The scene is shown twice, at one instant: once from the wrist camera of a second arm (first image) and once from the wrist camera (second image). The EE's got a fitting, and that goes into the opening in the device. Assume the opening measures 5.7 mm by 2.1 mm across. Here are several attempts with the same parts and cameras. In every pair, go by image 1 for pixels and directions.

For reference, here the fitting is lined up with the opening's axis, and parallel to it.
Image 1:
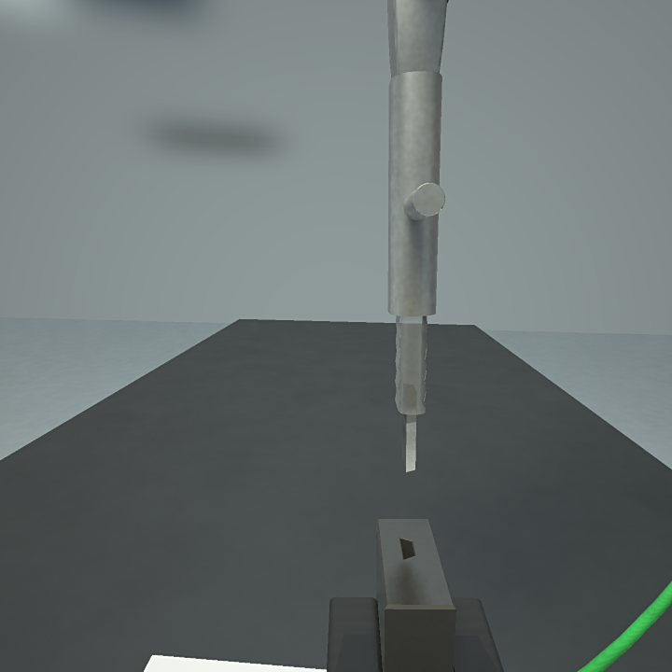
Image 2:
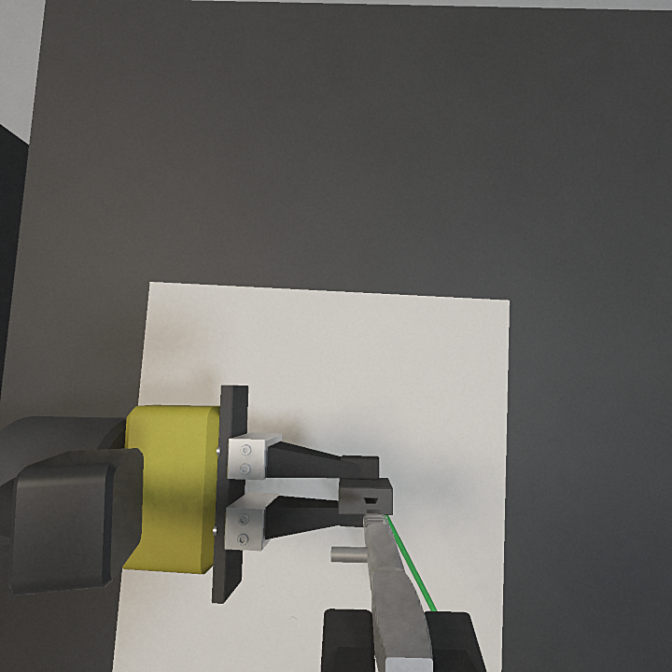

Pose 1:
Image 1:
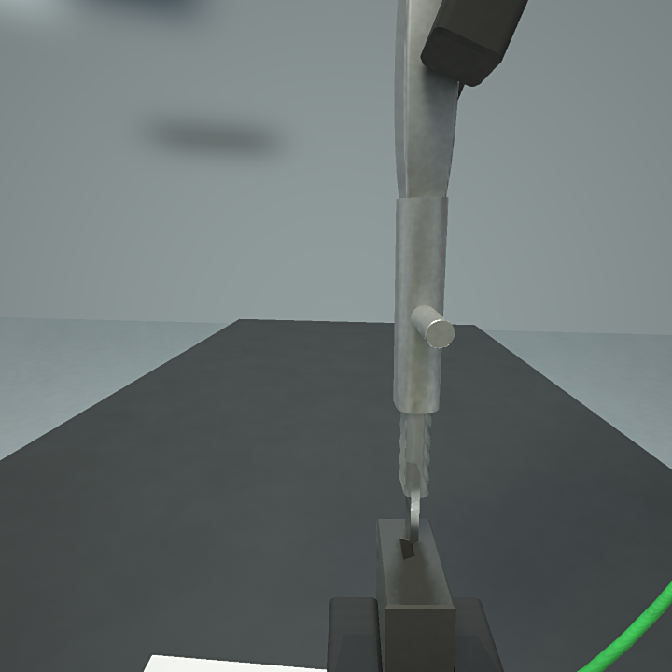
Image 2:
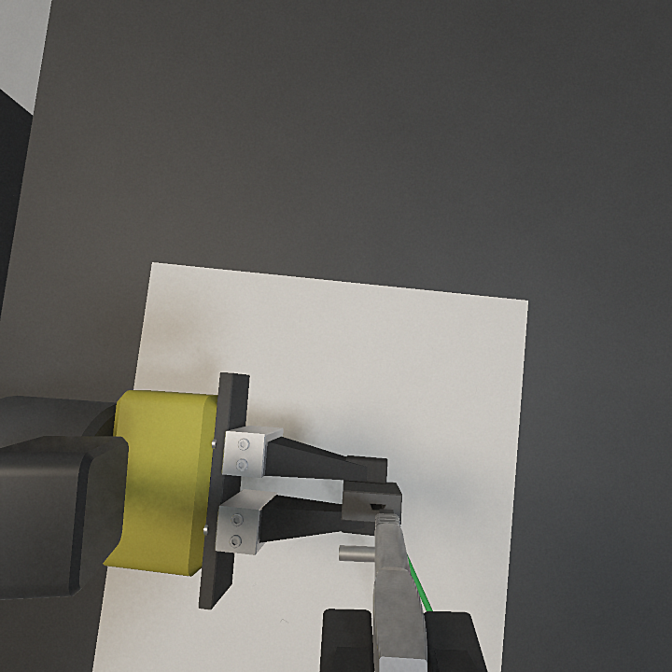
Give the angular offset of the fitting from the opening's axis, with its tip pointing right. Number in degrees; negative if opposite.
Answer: -0.5

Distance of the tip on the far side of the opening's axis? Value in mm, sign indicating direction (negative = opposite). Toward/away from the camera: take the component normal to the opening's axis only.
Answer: +3.3

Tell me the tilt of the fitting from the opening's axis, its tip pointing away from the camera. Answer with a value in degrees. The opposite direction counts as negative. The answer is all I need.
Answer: +3.4
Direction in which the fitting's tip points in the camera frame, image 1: [0.02, 0.96, 0.26]

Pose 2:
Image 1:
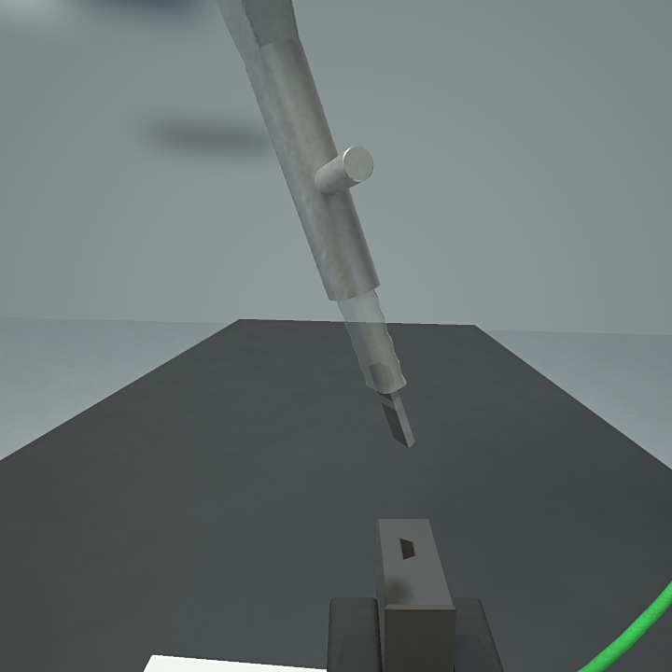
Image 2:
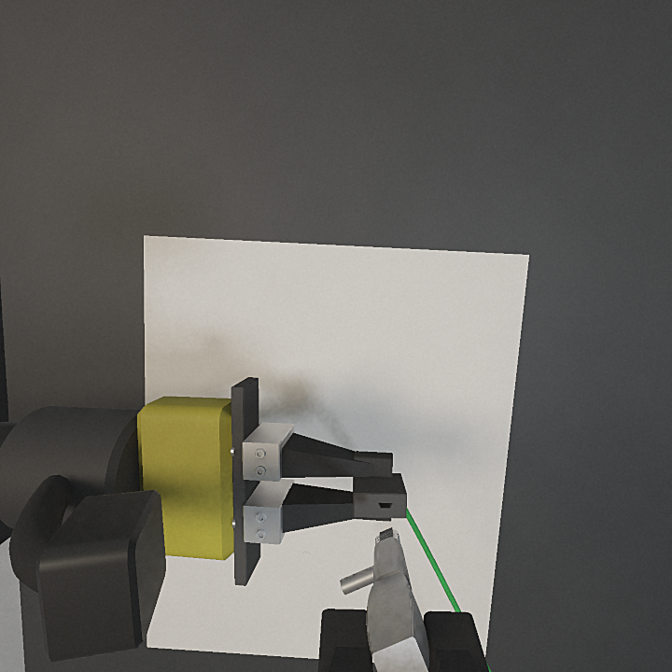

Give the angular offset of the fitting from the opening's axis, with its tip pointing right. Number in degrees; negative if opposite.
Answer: +17.4

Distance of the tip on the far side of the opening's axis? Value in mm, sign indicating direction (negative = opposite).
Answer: -1.5

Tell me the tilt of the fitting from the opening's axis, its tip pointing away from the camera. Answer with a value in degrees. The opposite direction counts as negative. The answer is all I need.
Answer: +6.5
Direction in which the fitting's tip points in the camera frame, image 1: [0.33, 0.91, 0.25]

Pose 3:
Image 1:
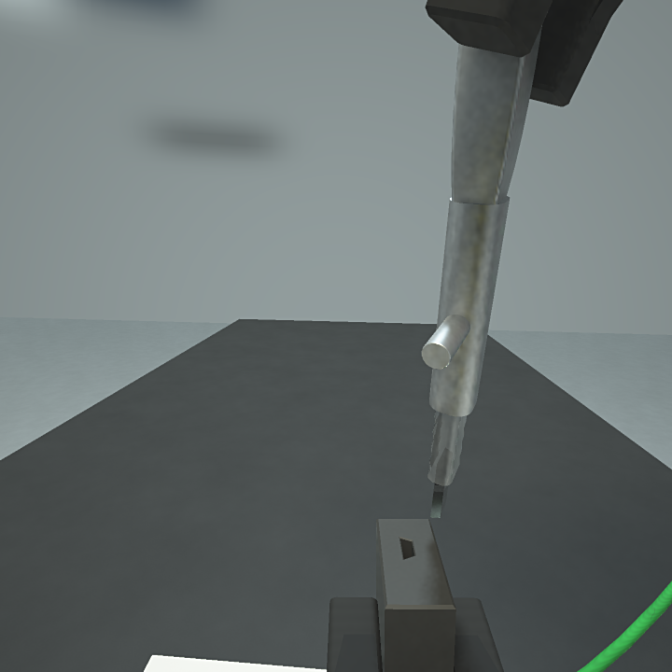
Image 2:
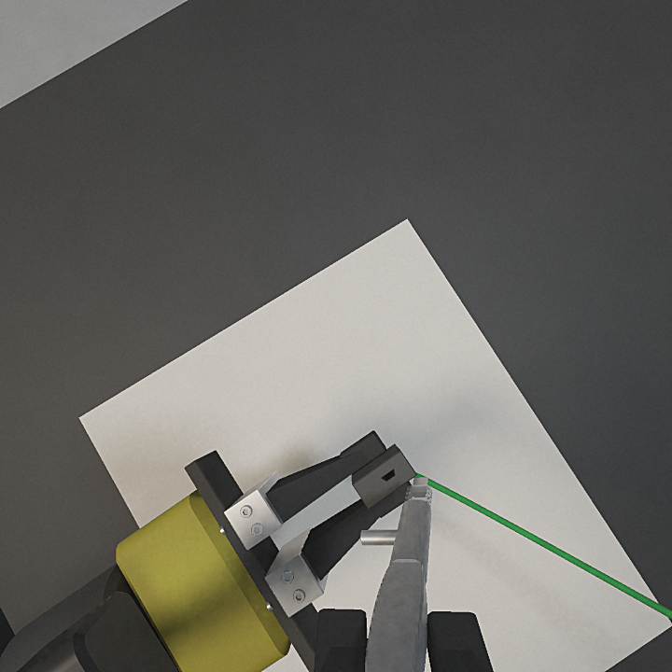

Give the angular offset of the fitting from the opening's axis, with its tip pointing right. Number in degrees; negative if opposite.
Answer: -3.4

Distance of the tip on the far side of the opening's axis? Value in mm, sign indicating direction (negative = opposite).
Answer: +10.2

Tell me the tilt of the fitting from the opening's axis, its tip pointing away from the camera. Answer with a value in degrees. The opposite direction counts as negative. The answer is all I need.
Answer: +15.5
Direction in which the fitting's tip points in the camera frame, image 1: [0.02, 0.89, 0.46]
